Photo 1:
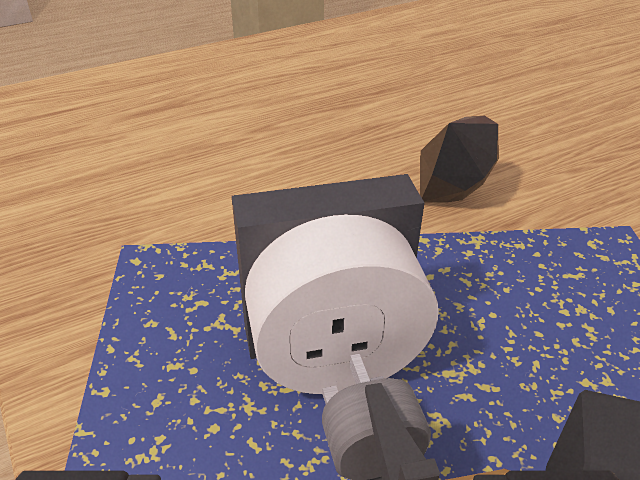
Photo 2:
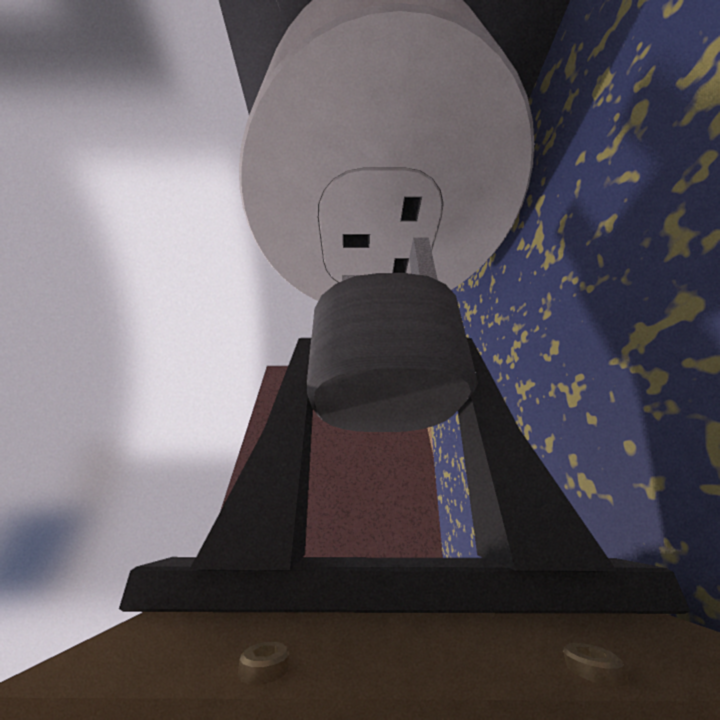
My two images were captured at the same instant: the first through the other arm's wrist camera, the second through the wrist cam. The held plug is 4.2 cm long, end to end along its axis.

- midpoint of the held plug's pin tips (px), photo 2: [379, 279]
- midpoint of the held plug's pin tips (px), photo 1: [353, 370]
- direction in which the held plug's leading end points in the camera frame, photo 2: [0.00, -0.87, 0.49]

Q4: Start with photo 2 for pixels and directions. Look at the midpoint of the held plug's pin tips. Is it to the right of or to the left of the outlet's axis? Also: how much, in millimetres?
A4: 0 mm
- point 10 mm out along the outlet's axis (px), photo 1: [342, 353]

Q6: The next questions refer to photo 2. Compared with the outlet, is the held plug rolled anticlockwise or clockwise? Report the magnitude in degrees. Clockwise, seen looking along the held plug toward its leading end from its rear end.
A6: 0 degrees
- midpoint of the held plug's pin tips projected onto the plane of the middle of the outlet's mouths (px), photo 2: [377, 235]

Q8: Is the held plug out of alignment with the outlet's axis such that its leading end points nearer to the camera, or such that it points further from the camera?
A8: further

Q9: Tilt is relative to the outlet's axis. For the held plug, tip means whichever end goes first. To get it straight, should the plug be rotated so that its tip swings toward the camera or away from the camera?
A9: Toward the camera
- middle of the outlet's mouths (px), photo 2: [377, 241]
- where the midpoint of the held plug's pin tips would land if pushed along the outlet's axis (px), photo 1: [342, 335]
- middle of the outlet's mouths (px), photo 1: [337, 337]
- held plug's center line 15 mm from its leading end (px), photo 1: [363, 398]
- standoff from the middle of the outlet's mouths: 21 mm

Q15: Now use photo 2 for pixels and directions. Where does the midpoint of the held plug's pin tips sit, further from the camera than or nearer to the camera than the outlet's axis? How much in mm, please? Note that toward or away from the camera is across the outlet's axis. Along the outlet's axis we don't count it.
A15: 2 mm nearer
